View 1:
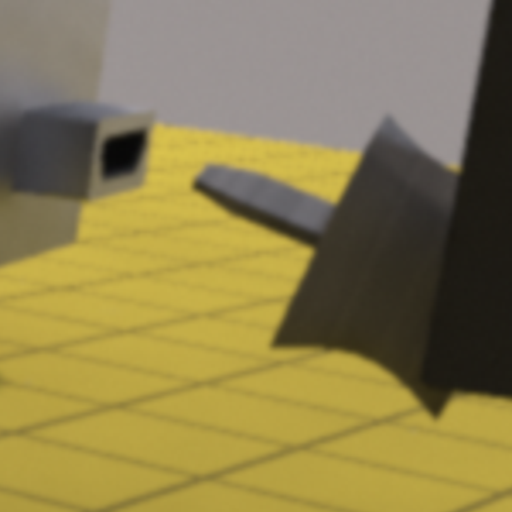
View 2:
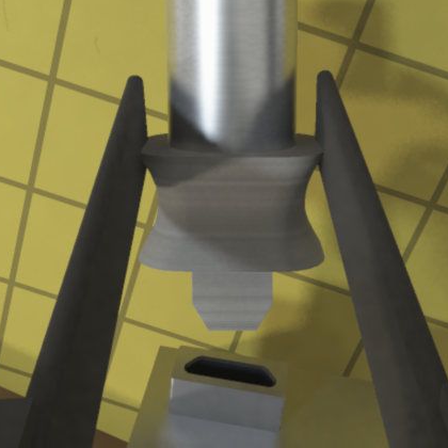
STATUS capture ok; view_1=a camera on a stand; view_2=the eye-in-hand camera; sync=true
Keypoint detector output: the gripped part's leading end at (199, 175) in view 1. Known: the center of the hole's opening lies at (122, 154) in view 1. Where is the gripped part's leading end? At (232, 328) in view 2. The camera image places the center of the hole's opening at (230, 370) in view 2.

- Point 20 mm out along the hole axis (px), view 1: (280, 174)
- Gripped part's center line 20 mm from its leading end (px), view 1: (349, 238)
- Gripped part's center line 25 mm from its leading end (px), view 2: (232, 211)
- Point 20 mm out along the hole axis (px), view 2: (240, 294)
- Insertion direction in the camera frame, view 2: [-0.11, 0.89, 0.43]
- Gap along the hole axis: 9.9 mm
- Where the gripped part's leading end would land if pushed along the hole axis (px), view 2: (227, 364)
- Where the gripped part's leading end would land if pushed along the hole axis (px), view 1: (123, 165)
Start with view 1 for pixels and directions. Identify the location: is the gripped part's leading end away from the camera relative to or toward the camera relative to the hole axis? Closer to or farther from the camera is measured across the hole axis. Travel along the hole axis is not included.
Away
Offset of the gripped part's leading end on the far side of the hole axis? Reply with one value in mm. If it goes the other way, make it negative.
1.0
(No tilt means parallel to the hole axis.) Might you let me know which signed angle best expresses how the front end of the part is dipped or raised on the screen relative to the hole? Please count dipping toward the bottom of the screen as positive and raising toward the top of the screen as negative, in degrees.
-15°
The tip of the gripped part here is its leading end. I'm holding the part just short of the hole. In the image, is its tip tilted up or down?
Up
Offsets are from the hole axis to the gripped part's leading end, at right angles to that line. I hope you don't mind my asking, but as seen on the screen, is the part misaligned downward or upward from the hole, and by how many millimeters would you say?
Downward, 1.4 mm
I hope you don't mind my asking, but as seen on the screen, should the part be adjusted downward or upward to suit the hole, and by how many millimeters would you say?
Upward, 1.4 mm
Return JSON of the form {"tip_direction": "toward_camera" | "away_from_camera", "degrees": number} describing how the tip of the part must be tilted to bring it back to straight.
{"tip_direction": "away_from_camera", "degrees": 10}
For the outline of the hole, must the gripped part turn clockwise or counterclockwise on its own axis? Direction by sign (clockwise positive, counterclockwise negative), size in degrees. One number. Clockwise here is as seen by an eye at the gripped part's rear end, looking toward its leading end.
5
